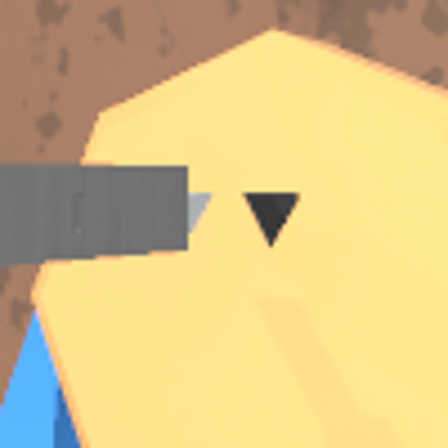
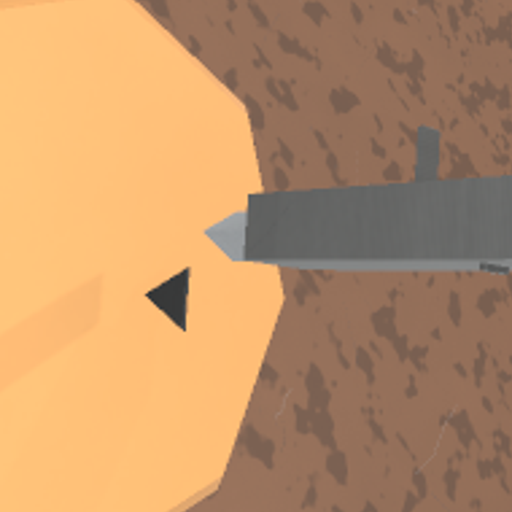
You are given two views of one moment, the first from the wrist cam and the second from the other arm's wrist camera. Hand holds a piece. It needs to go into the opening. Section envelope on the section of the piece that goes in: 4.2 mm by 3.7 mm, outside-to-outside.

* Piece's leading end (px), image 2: [222, 234]
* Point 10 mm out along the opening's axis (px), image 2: [258, 300]
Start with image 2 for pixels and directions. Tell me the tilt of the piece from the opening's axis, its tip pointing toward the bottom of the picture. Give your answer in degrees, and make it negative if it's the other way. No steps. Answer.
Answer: 0
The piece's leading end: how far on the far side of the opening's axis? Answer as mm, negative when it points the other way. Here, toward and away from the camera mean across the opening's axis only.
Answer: 0.9
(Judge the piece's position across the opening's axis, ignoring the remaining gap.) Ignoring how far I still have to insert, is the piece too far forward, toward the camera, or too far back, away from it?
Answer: It's too far back.
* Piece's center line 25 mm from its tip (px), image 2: [482, 226]
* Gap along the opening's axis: 5.1 mm
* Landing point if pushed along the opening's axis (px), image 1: [217, 207]
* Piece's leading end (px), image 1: [193, 206]
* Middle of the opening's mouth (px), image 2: [173, 297]
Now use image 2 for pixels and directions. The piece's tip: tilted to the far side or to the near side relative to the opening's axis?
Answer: Far side
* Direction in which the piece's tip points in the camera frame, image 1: [0.57, 0.00, 0.83]
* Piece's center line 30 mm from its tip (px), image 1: [21, 212]
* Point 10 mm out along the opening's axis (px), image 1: [225, 210]
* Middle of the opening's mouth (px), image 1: [271, 212]
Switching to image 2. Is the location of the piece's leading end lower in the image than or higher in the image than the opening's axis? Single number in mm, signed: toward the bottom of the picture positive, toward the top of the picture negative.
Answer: -5.4
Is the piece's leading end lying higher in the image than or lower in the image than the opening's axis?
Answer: Higher
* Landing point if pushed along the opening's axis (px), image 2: [181, 235]
